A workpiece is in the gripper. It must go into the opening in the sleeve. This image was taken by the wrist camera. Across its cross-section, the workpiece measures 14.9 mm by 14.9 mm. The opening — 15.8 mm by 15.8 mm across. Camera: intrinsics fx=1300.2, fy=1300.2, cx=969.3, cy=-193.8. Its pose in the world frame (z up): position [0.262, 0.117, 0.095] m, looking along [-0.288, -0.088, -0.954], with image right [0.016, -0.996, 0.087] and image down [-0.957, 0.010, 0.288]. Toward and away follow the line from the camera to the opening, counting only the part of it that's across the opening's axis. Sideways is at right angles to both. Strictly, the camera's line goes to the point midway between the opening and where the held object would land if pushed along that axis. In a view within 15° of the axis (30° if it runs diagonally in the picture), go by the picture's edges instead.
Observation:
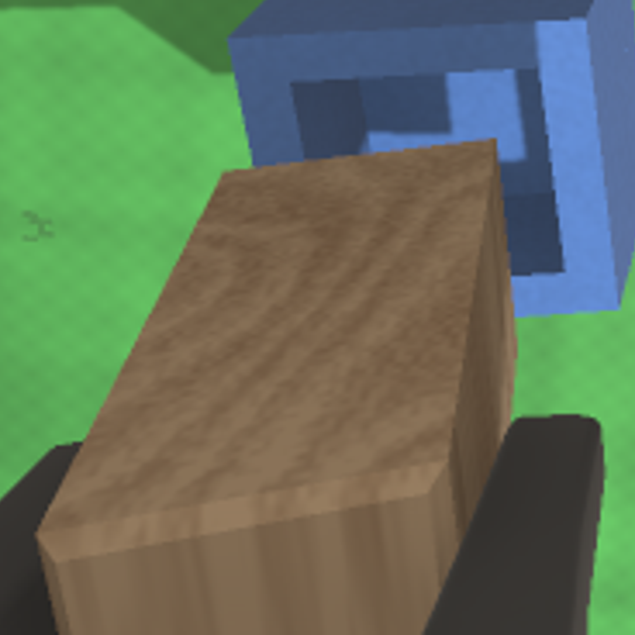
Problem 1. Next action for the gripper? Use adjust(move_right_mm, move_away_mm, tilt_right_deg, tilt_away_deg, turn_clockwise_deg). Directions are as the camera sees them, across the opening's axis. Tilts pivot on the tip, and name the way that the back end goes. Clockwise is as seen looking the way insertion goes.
adjust(0.6, -0.5, -8, 6, -2)
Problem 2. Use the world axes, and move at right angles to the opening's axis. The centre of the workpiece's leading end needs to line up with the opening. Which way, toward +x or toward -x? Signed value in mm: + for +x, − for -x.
0
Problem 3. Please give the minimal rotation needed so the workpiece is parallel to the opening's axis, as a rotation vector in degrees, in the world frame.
[-10, -1, 0]
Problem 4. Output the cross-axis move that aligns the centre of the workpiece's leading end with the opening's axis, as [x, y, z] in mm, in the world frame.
[0.2, -0.8, 0.0]
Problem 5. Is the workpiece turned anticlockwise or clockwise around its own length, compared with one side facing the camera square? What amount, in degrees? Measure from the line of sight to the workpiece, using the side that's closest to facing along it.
Anticlockwise, 19°
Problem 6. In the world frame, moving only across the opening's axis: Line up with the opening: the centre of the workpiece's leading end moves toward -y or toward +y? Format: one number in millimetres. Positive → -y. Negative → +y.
1
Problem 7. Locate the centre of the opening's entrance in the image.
[432, 180]
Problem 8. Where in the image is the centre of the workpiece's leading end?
[380, 255]
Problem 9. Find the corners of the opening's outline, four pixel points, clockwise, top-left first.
[289, 82], [539, 67], [565, 272], [329, 289]
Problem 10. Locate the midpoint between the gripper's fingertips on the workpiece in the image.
[339, 454]
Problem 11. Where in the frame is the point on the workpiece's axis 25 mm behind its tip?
[288, 590]
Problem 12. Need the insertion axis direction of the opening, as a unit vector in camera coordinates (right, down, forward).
[-0.09, -0.29, 0.95]
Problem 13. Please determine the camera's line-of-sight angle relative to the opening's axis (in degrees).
36°
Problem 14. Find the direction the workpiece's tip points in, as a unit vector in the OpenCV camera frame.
[-0.26, -0.26, 0.93]
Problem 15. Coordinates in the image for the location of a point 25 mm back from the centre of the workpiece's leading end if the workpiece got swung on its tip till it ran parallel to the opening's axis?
[178, 615]
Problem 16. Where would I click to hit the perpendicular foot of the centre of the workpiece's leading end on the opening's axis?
[392, 253]
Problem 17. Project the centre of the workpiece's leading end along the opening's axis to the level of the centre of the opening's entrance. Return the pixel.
[420, 183]
